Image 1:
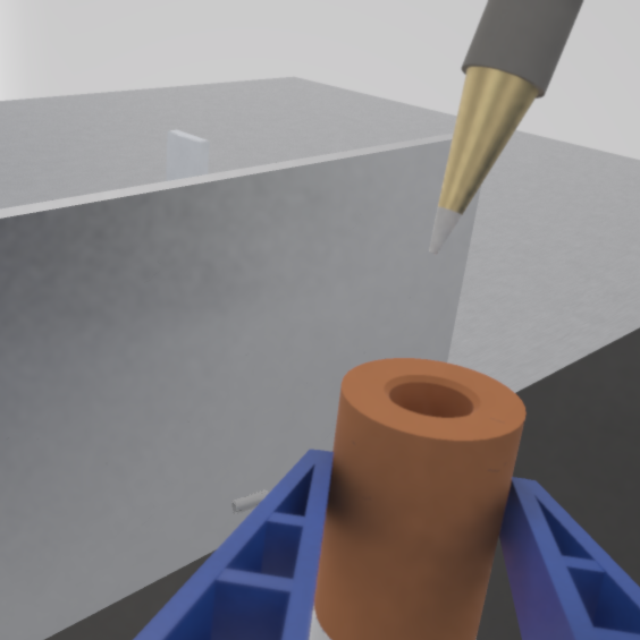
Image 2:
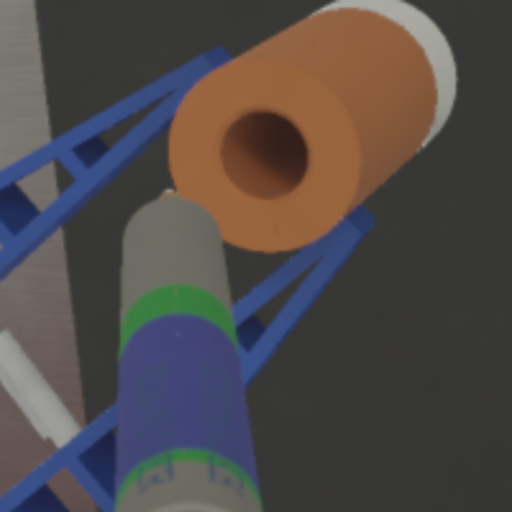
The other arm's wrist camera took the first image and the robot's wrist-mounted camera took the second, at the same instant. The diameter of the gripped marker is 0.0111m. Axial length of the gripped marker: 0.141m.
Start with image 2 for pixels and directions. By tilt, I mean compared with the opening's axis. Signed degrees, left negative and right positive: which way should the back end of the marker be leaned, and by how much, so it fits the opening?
-22°
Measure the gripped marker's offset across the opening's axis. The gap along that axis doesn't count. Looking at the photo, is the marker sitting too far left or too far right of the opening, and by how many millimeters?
Too far left, 4.6 mm
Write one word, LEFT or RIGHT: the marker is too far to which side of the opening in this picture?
LEFT
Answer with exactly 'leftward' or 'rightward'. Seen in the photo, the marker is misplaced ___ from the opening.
leftward
